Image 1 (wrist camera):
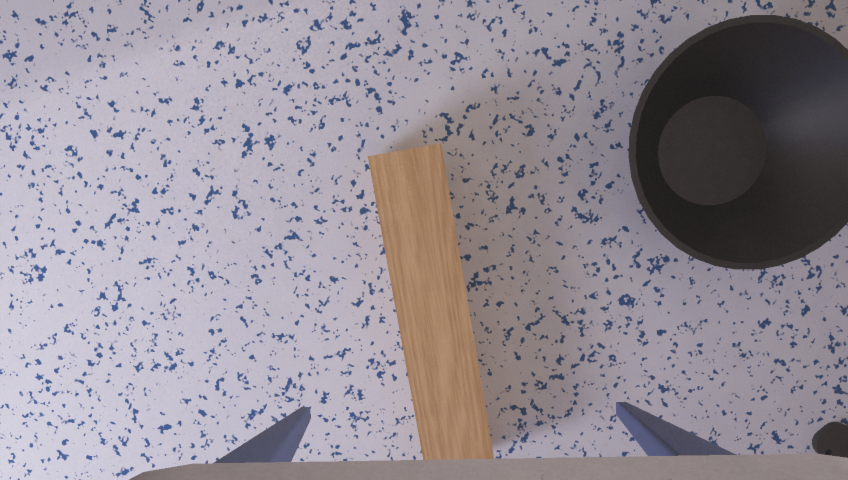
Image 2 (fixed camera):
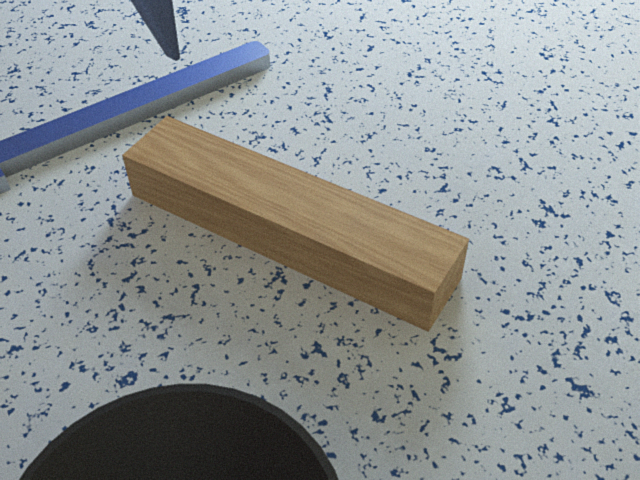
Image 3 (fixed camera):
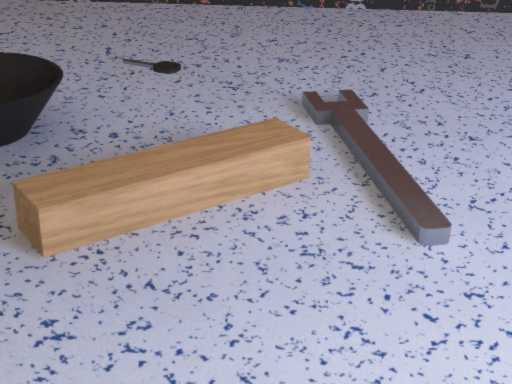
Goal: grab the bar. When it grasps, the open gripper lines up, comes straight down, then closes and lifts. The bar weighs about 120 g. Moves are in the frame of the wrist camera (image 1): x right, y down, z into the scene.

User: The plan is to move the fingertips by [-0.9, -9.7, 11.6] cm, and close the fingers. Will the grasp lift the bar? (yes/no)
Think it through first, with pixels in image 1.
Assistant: Open fingertips: [342, 157] and [516, 153]
Their height above the table: 1.5 cm
Way in: clear.
The fingers overlap it by 1.4 cm from their tips.
Width at the pads: 3.7 cm
Once gripped, the pads press on it head-on.
Weight: about 120 g
Center of mass: [434, 314], 8.9 cm horizontally from the middle of where it's gripped
The pads can hold that.
Answer: yes

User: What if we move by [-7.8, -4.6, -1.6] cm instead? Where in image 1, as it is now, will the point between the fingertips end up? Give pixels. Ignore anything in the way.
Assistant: [182, 263]

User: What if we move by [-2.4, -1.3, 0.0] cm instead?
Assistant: [384, 369]

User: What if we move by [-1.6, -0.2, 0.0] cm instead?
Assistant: [412, 405]

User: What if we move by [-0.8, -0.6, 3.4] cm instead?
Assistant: [435, 363]

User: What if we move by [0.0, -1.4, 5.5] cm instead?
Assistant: [452, 331]
